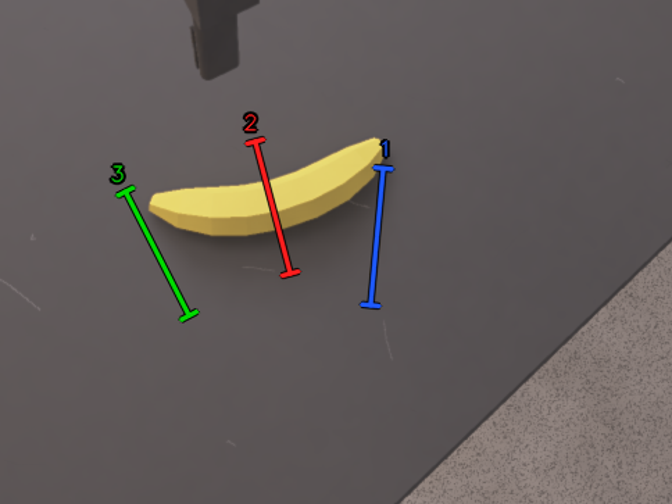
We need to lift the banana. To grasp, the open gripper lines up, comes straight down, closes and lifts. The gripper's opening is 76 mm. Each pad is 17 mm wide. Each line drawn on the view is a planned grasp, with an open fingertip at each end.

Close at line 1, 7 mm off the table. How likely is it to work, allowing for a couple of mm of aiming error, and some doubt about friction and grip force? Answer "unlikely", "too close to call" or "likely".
unlikely
